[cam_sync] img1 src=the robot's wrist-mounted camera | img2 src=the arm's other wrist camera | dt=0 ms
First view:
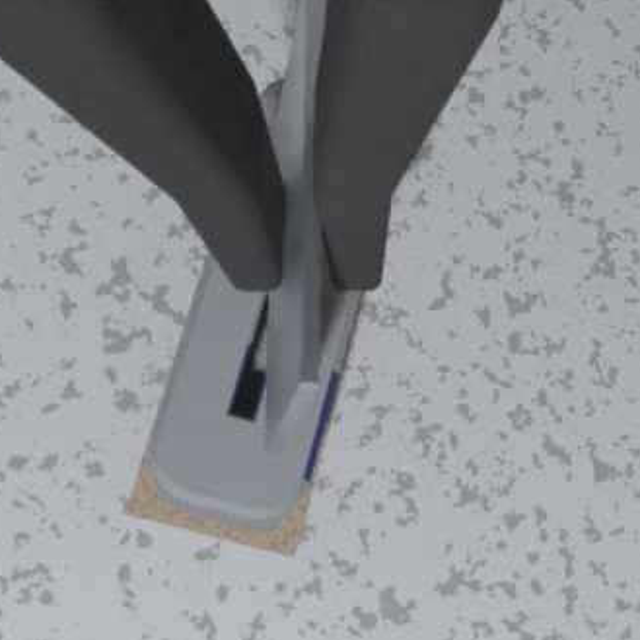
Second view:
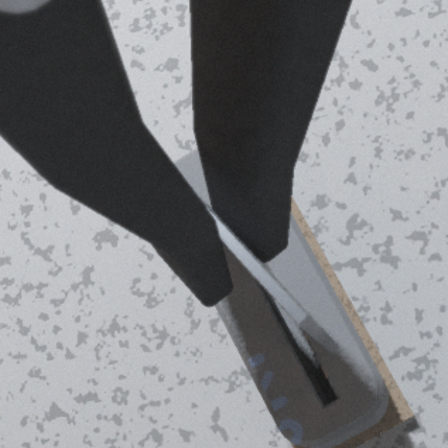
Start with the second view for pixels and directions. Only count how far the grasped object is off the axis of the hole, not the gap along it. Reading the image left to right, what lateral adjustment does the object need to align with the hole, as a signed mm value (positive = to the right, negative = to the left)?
+3.1 mm
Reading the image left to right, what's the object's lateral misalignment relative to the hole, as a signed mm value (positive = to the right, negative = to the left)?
-3.1 mm
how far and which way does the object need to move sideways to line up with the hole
3.1 mm right
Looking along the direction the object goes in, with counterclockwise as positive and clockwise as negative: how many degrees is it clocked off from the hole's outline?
14°
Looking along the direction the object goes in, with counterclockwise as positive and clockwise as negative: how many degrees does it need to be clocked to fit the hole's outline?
-14°
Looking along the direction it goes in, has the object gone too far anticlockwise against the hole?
Yes
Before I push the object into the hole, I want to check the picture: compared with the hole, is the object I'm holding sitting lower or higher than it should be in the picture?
higher
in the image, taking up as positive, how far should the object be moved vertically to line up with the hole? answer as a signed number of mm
-6.7 mm
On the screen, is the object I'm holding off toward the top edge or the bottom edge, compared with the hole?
top
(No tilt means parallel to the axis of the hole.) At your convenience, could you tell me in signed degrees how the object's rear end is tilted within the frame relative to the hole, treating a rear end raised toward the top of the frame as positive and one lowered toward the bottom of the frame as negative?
-2°
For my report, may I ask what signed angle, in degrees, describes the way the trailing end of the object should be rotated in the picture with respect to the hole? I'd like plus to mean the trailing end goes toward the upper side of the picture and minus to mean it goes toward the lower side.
+2°
